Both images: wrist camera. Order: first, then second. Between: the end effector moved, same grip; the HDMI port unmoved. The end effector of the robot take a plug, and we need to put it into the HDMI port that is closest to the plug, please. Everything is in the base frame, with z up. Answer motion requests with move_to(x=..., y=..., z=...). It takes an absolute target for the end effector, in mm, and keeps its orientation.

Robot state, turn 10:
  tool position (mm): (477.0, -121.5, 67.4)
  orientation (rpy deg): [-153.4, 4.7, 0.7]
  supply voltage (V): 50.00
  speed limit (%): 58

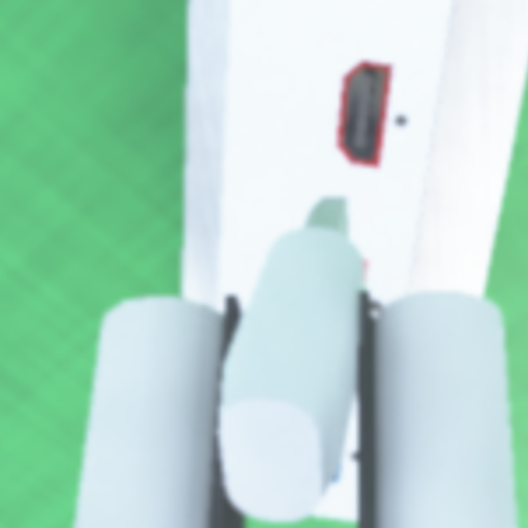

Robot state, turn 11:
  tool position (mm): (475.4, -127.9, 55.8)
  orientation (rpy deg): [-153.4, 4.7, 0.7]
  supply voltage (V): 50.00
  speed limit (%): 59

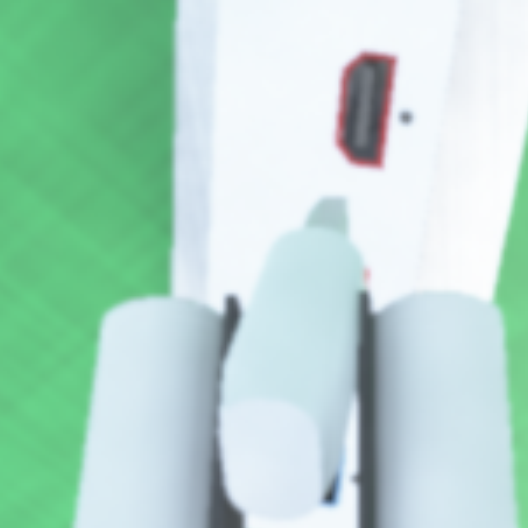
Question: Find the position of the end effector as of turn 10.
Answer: (477.0, -121.5, 67.4)
